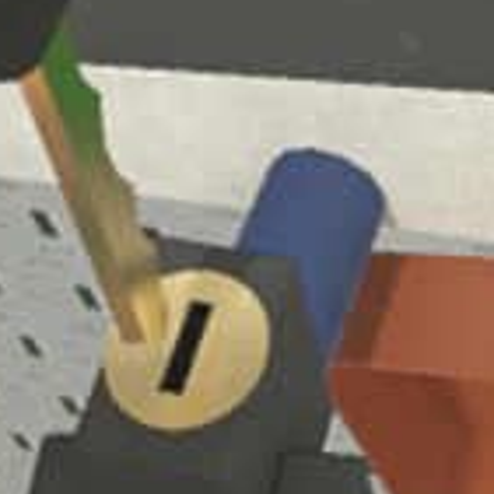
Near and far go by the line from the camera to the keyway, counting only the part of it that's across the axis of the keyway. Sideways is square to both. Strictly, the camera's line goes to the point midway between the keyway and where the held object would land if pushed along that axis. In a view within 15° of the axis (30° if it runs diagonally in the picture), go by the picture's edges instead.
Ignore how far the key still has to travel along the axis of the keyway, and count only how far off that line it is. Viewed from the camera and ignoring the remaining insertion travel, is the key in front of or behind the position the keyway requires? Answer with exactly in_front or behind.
behind
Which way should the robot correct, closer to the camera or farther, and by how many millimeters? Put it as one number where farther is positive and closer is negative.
-1 mm
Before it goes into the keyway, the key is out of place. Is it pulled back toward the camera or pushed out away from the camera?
Pushed out
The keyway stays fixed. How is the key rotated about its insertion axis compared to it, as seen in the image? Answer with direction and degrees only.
counterclockwise 12.8 degrees
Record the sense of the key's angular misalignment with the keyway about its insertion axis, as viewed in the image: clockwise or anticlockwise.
anticlockwise
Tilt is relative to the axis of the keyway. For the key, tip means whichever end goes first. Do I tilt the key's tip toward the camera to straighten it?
No.
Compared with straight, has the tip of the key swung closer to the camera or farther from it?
closer
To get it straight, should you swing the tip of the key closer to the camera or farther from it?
farther
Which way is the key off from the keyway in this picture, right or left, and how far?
Left, 2 mm
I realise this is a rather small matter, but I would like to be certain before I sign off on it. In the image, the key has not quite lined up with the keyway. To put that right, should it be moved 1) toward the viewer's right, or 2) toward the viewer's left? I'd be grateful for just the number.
1
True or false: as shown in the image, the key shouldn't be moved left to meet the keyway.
True
